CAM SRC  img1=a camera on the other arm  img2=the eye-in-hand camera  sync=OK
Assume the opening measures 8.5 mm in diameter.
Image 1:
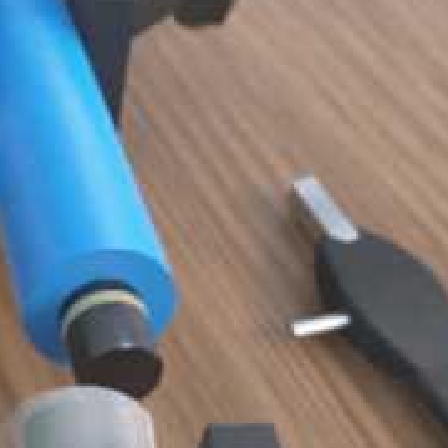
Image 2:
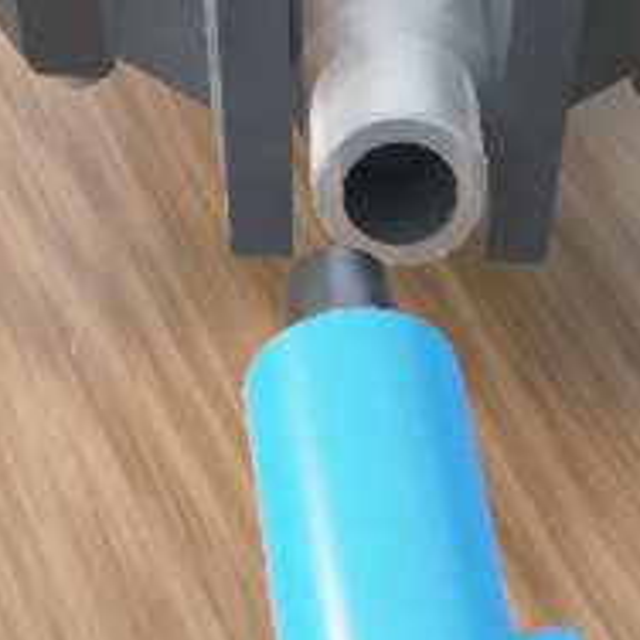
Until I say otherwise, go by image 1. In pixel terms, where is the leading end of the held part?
(121, 378)
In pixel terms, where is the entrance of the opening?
(74, 429)
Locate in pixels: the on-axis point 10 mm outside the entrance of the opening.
(66, 336)
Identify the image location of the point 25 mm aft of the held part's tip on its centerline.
(68, 211)
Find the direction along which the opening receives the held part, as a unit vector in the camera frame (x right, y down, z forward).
[0.07, 0.82, -0.57]
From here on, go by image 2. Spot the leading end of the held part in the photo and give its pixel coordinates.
(335, 286)
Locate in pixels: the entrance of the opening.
(400, 195)
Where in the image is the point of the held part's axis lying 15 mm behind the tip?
(364, 456)
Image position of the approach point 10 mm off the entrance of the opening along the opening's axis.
(406, 284)
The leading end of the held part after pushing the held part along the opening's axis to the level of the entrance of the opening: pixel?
(333, 223)
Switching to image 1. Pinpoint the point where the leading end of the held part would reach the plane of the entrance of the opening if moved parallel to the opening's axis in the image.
(129, 445)
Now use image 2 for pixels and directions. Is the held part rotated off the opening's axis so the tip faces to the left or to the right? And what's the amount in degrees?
Left, 5.8°
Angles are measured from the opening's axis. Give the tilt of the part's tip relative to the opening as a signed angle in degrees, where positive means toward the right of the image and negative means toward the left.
-5.8°
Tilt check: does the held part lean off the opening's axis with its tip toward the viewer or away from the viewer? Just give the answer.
Toward
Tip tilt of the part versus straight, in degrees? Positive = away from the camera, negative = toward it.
-8.5°
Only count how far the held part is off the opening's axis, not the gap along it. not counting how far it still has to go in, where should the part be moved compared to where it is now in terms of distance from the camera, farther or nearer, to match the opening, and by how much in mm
nearer, 2 mm
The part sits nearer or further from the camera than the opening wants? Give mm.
Further, 2 mm.
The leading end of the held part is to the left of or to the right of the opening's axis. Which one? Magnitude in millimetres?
Left, 5 mm
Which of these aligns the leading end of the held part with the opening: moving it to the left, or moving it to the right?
Right
